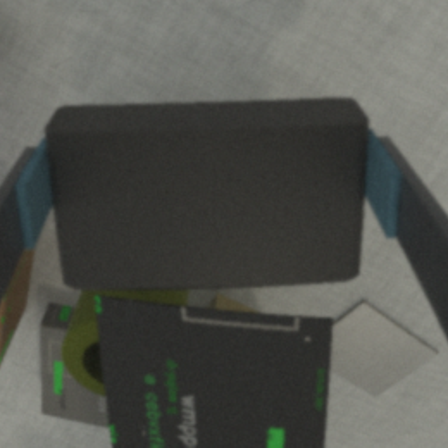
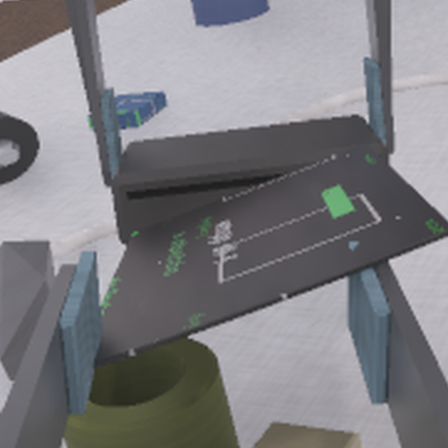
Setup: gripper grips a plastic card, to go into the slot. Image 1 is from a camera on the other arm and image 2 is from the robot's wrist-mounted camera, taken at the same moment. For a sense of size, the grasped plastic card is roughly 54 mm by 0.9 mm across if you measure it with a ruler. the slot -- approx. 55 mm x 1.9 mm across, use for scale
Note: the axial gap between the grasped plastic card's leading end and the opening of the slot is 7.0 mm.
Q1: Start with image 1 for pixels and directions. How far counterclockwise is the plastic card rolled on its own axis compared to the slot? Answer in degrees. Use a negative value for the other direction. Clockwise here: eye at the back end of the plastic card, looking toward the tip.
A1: 14
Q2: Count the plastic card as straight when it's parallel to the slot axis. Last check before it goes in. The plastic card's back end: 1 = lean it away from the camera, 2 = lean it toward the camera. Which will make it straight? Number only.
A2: 1
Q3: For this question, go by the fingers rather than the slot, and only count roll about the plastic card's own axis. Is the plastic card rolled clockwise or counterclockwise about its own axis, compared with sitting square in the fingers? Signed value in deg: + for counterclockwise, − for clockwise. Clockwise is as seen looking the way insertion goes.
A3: 19
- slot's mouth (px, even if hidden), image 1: [208, 282]
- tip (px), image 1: [209, 308]
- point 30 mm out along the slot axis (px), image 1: [212, 385]
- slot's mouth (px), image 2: [249, 182]
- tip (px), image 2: [249, 189]
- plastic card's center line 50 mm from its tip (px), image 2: [255, 243]
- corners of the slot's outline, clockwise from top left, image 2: [128, 191], [368, 163], [369, 171], [129, 199]
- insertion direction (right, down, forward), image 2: [-0.01, -0.17, 0.99]
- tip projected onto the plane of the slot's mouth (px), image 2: [248, 181]
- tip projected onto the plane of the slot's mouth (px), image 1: [208, 282]
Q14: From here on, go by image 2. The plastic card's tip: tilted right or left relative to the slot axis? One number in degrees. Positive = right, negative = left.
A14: 1
